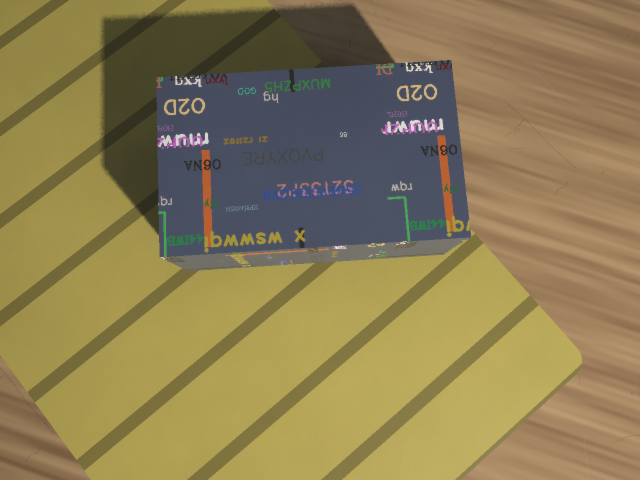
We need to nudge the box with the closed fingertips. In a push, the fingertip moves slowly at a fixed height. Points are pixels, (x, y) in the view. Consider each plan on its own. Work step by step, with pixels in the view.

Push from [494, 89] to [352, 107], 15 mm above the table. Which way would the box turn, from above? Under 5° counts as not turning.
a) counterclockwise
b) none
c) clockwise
Center of mass: [310, 172]
Looking along the push, its line passes 31 mm right of the center of mass.
Pushing on the right turns it counterclockwise.
Answer: a

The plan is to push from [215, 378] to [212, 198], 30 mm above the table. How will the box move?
Center of mass: [310, 172]
Looking along the push, its line passes 41 mm left of the center of mass.
Pushing on the left turns it clockwise.
Answer: It slides, and turns clockwise by about 20° (seen from above).

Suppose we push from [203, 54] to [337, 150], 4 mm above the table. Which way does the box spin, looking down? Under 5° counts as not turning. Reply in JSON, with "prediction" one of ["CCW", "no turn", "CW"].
Center of mass: [310, 172]
Looking along the push, its line passes 21 mm left of the center of mass.
Pushing on the left turns it clockwise.
Answer: {"prediction": "CW"}

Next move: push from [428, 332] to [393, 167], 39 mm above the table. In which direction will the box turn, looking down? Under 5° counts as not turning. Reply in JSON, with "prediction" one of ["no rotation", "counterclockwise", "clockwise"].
Center of mass: [310, 172]
Looking along the push, its line passes 33 mm right of the center of mass.
Pushing on the right turns it counterclockwise.
Answer: {"prediction": "counterclockwise"}

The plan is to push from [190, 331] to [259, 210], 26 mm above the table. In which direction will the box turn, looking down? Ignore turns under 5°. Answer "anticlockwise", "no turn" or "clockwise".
Center of mass: [310, 172]
Looking along the push, its line passes 11 mm left of the center of mass.
Pushing on the left turns it clockwise.
Answer: clockwise
